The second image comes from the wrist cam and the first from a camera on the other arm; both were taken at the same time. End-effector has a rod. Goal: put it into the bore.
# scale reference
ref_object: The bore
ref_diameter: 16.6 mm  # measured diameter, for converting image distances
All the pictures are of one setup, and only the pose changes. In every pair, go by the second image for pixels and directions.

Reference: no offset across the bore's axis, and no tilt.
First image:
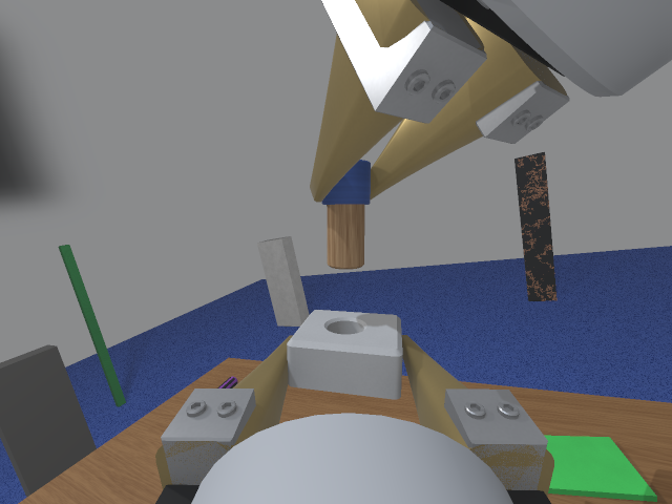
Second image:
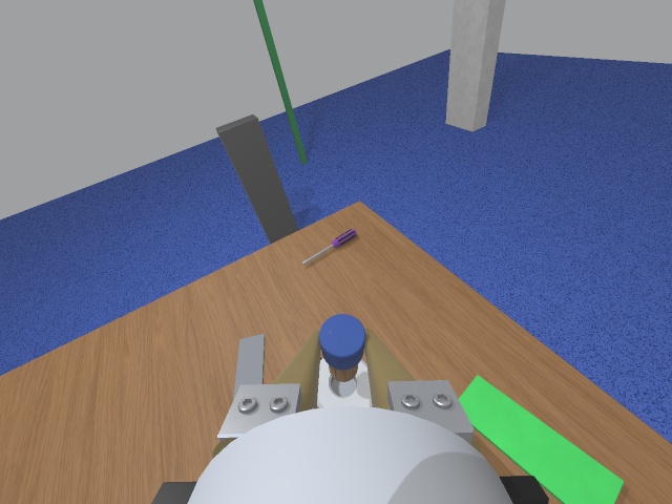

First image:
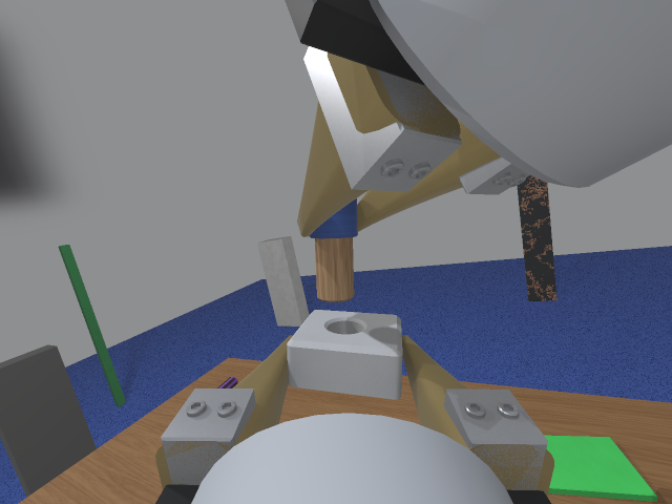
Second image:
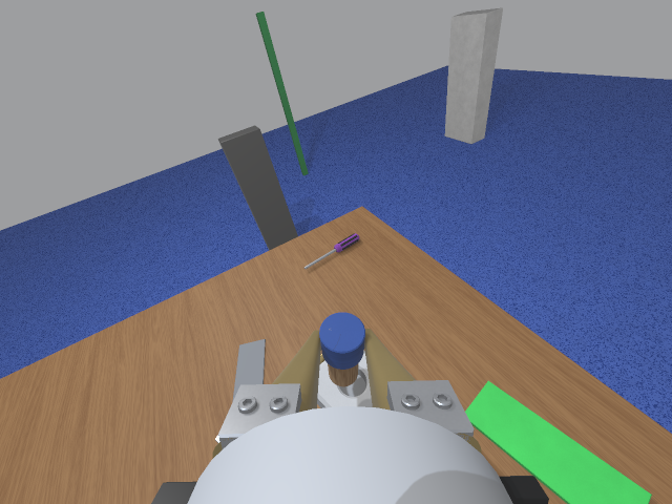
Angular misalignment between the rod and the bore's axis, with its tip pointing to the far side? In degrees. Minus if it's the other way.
-3
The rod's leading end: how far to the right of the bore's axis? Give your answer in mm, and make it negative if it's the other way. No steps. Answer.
-5
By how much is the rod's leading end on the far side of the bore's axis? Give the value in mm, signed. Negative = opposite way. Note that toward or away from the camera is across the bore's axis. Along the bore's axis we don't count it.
0

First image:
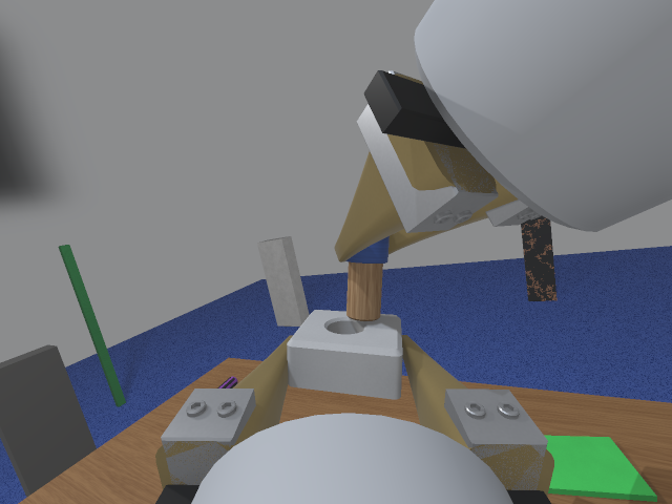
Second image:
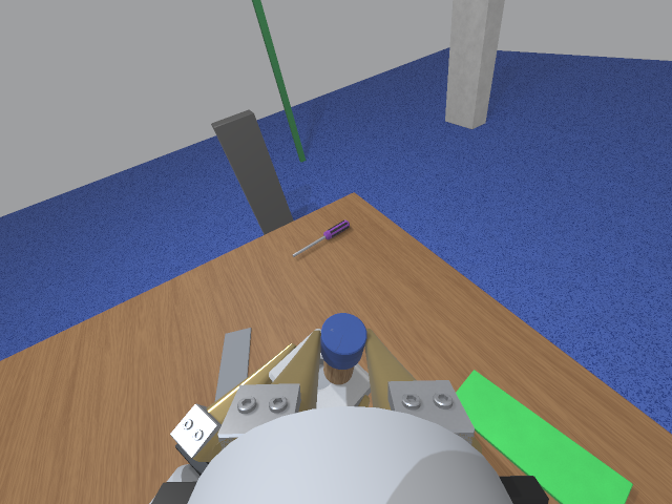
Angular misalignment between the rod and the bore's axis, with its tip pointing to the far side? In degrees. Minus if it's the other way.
-2
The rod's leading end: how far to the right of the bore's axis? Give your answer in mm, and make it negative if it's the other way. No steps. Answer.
11

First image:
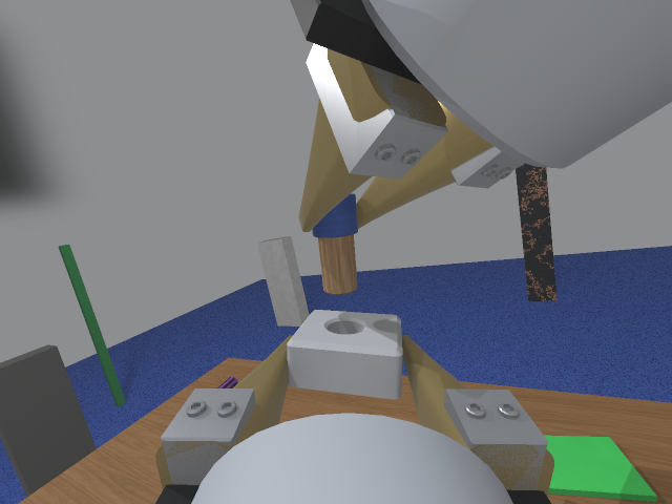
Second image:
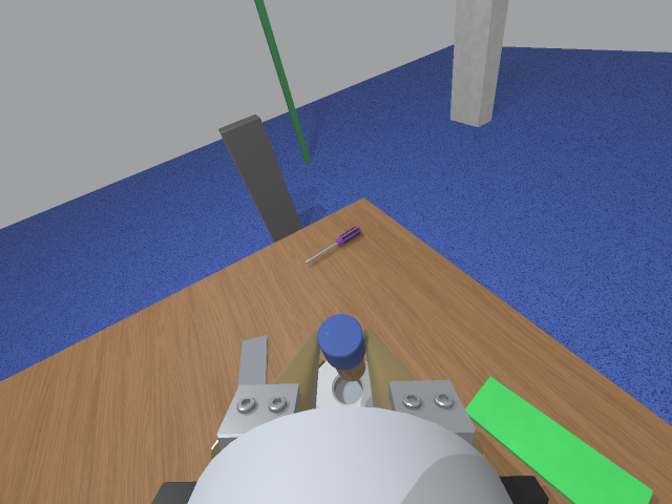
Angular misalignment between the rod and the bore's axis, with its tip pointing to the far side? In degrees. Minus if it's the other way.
0
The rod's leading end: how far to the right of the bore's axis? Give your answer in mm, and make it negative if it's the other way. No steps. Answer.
2
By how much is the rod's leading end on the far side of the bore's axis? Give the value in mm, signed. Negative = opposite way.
7
